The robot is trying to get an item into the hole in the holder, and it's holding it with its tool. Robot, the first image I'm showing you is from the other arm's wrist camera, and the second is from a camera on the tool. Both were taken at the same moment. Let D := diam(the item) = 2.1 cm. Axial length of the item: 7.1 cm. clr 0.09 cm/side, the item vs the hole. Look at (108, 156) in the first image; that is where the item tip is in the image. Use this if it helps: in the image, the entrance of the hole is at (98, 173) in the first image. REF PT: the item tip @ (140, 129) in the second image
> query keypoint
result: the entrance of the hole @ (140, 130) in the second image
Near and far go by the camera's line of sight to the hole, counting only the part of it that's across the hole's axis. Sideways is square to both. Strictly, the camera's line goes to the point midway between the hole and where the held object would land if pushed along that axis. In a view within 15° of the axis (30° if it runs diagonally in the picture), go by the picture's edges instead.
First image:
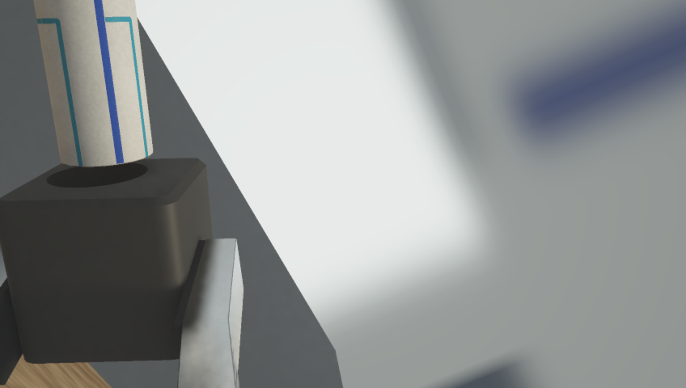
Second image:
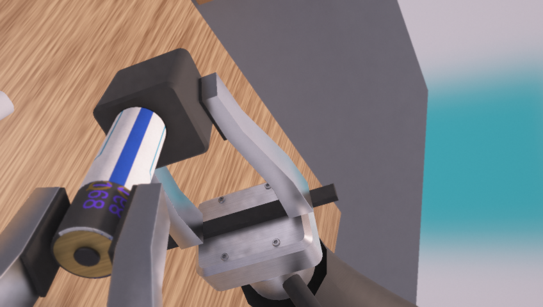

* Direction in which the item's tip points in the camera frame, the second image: [-0.02, -0.55, 0.83]
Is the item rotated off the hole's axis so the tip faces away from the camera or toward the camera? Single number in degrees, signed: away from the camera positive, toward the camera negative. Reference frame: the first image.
0.0
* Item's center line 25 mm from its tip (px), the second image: (125, 164)
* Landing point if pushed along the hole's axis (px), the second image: (142, 124)
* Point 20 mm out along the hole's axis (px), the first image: (86, 90)
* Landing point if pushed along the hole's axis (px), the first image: (110, 171)
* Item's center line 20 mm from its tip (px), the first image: (96, 73)
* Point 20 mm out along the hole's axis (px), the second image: (129, 156)
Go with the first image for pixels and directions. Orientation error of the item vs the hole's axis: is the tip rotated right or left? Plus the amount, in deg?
0.0°
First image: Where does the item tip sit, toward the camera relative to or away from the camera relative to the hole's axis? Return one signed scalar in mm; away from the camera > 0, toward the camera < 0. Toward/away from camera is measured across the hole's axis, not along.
1.1
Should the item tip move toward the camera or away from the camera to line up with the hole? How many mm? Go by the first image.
Toward, 1.1 mm
